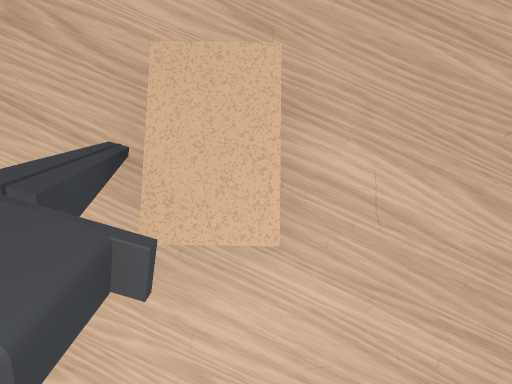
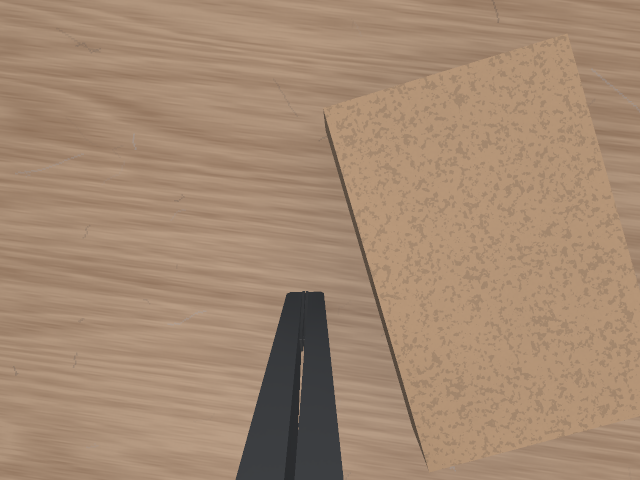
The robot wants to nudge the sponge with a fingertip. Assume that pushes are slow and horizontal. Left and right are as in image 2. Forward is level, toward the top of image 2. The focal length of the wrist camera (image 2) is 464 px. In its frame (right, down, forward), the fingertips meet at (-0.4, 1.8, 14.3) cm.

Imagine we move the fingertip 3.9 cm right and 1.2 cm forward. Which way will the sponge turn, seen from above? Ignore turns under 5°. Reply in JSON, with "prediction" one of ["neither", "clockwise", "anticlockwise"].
{"prediction": "neither"}
